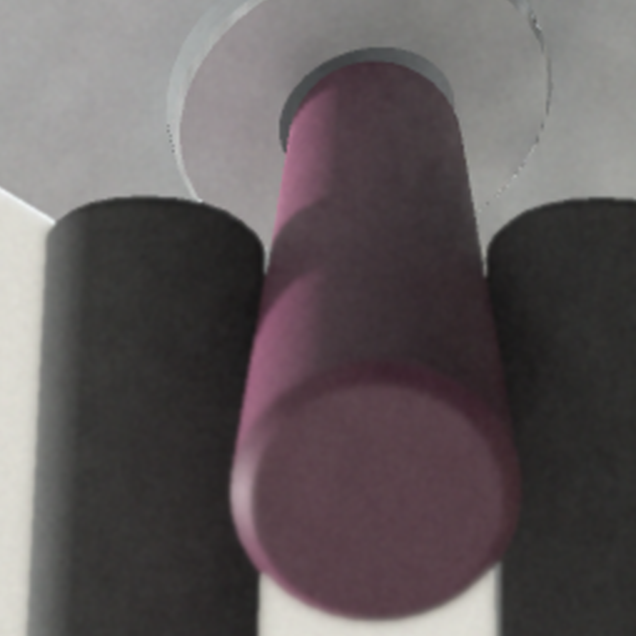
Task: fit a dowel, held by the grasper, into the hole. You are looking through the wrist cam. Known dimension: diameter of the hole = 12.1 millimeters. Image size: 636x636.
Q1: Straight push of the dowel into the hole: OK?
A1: No. Tilt the dowel's back end 4.6° right and 28.3° away from the camera, pivoting on its tip. Then push it straight in.
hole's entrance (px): (367, 120)
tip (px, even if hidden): (375, 143)
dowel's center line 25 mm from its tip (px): (376, 257)
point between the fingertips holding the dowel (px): (376, 236)
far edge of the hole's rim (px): (389, 182)
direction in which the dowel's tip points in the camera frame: [-0.07, -0.36, 0.93]
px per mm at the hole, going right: 14.9
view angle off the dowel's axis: 14.2°
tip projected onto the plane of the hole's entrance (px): (367, 120)
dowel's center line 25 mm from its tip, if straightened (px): (471, 417)
